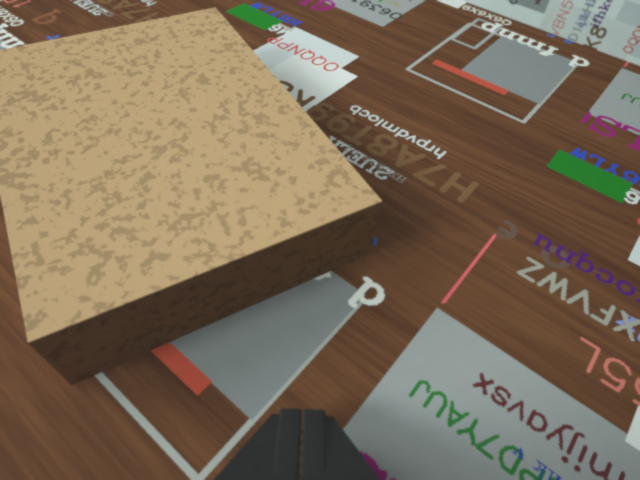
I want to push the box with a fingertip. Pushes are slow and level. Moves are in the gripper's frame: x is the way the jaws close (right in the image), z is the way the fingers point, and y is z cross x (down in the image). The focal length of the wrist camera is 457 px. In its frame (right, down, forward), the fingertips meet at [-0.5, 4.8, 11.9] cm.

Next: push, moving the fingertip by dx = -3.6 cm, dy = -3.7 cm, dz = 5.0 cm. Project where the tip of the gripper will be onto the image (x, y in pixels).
[205, 234]

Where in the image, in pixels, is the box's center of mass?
[161, 148]

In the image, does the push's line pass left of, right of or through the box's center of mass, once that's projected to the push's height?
Through it

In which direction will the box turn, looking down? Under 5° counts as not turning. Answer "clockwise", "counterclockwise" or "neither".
neither

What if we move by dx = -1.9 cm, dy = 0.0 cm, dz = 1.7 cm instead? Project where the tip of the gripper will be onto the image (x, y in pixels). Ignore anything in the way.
[239, 384]

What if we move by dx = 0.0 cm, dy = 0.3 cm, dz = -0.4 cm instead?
[301, 442]

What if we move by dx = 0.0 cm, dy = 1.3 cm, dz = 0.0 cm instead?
[300, 466]
